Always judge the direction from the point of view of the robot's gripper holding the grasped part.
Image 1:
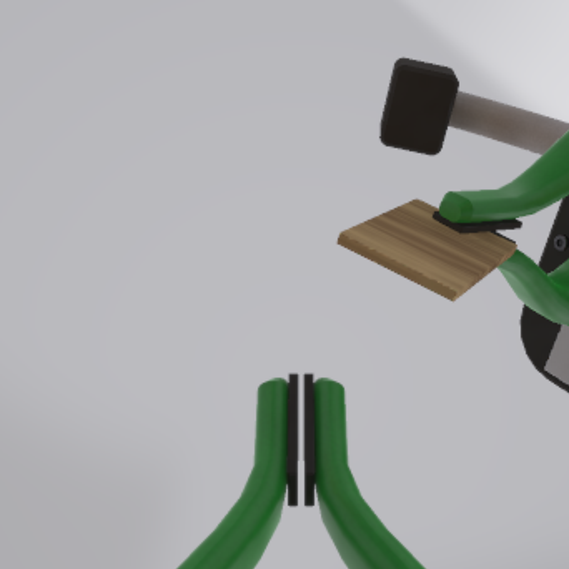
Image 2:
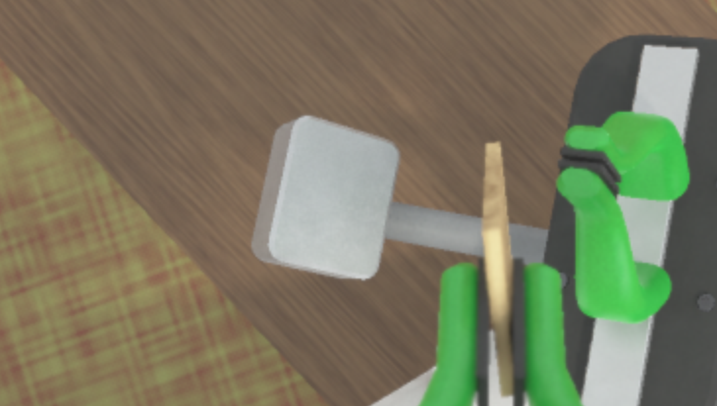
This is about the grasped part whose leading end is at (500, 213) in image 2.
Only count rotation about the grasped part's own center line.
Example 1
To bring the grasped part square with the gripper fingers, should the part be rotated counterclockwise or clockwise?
clockwise
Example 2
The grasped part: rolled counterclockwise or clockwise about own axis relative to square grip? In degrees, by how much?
counterclockwise, 5.5 deg
